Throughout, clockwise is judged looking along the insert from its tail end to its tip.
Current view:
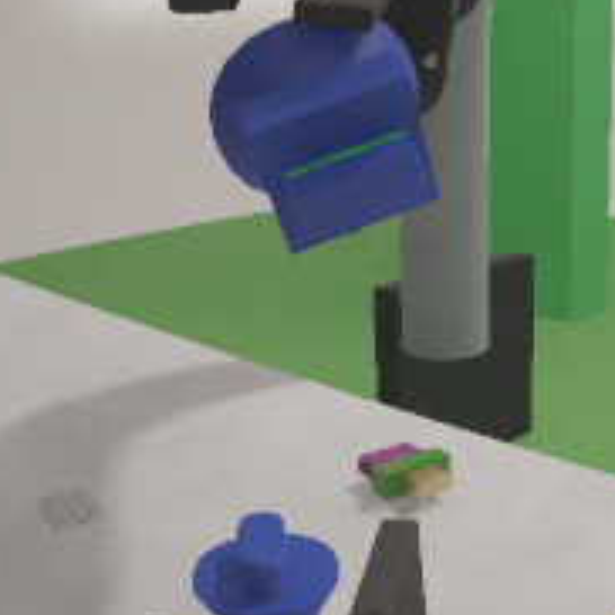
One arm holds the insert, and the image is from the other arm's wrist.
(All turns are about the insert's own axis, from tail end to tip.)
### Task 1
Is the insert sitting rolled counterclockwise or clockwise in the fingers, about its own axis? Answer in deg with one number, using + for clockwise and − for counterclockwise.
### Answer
19
